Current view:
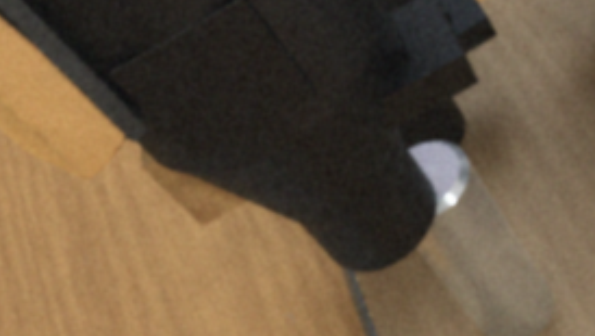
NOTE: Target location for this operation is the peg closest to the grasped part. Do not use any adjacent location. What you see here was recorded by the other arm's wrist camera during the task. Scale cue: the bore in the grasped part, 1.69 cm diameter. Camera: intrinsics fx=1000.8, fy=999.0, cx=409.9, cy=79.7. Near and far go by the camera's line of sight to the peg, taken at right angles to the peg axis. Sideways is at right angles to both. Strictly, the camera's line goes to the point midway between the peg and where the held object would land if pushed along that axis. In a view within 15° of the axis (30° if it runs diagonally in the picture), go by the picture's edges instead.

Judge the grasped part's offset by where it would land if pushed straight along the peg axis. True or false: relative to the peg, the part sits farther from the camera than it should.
False
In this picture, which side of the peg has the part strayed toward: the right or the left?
It has strayed toward the left.
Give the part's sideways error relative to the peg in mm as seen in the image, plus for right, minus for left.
-9.9 mm
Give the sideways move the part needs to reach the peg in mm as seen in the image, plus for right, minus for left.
+9.9 mm
